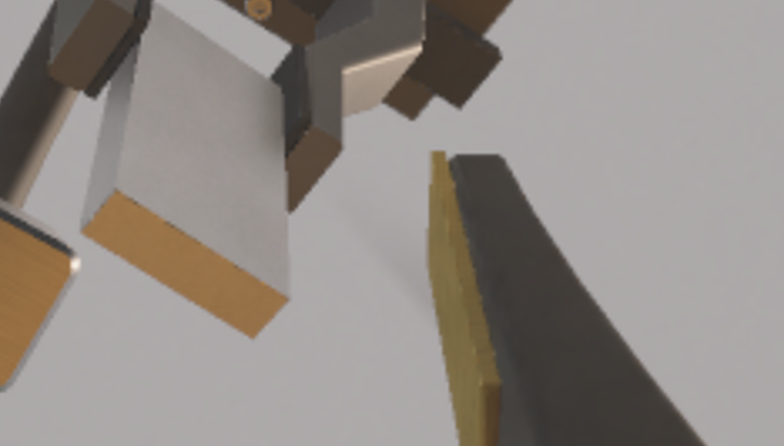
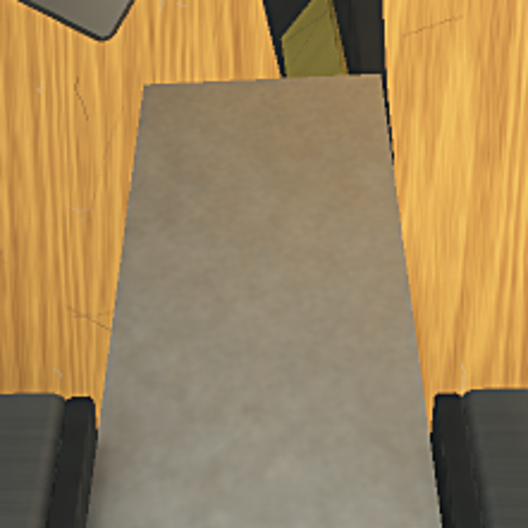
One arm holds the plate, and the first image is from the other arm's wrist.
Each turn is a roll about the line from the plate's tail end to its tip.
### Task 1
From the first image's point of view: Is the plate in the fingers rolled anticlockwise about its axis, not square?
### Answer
no

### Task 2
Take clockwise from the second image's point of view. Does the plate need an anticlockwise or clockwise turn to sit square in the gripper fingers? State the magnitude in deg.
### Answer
clockwise, 3°

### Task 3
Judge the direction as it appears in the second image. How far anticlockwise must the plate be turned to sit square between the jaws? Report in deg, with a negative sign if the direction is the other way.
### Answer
-3

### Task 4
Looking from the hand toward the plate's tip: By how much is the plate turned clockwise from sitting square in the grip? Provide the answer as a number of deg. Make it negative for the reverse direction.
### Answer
-3

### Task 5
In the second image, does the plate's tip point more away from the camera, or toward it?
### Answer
away
